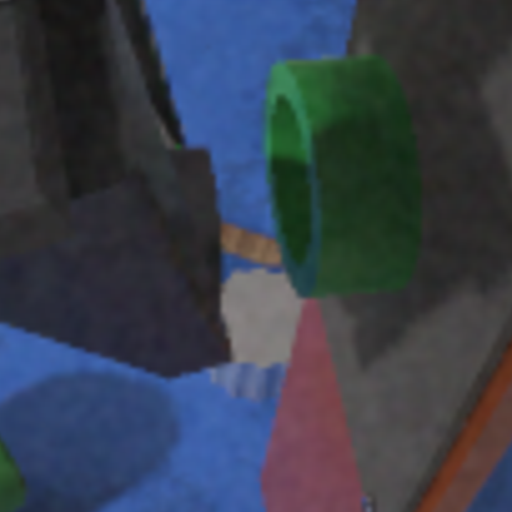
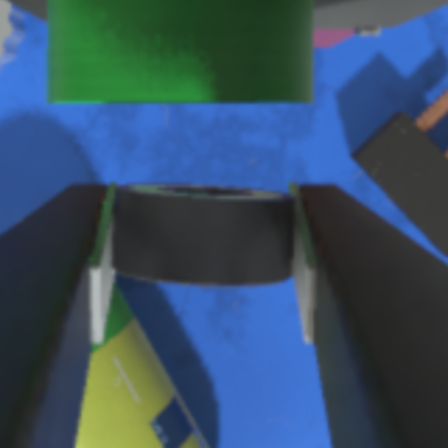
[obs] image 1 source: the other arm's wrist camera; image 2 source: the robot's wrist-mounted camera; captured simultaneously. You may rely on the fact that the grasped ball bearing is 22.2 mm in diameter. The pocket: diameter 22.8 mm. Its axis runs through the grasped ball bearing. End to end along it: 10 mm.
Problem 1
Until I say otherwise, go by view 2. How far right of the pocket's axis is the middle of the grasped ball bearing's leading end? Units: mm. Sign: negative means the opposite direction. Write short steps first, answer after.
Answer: Leading end at [205, 191], pocket at [180, 103]
Gap along the axis ≈ 10.7 mm
Pushed straight in, it lands at [205, 103]
Its miss has a component of 25.0 px right
Scale that way ≈ 8.25 px/mm
Offset = 25.0 / 8.25 = 3.0 mm
Final answer: +3.0

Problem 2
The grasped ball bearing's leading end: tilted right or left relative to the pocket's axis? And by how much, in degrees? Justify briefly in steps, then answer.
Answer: Leading end at [205, 191]
10 mm back along its center line: [201, 274]
If it were straight, that would be at [205, 274]
The difference has a component of 4.4 px left
At about 8.22 px/mm, that's 4.4 / 8.22 = 0.5 mm
Its tail end leans asin(0.5 / 10) = 3° that way, so its leading end points right
Final answer: right, 3°

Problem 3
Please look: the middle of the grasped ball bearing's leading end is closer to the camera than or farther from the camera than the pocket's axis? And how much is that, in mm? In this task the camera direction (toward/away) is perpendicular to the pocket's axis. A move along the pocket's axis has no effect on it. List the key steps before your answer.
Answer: View 2: leading end at [205, 191], pocket at [180, 103]
View 1: leading end at [210, 229], pocket at [289, 180]
Let g be the gap along the axis, d the offset away from view 2's camera, and s the offset to the right in view 2
s ≈ 3.0 mm
In view 2 it looks 10.7 mm out along the axis: 1.0 g + 0.01 d = 10.7
In view 1 it looks 5.4 mm across the axis (down is positive): 0.57 d + 0.82 s = 5.4
Solving: g = 10.6 mm, d = 5.2 mm
Final answer: farther, 5.2 mm

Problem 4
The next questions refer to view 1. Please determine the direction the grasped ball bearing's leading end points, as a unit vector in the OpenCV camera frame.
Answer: [1.00, -0.08, 0.01]

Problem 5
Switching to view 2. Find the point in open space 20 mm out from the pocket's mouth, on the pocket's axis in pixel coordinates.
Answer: [180, 275]

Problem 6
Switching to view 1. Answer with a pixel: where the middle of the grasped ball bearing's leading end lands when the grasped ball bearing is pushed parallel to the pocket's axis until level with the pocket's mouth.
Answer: [290, 221]

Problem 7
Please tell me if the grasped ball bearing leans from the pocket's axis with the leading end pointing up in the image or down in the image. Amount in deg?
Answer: down, 3°

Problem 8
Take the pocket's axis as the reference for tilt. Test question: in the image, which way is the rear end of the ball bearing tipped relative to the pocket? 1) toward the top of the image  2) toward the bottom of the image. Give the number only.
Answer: 1
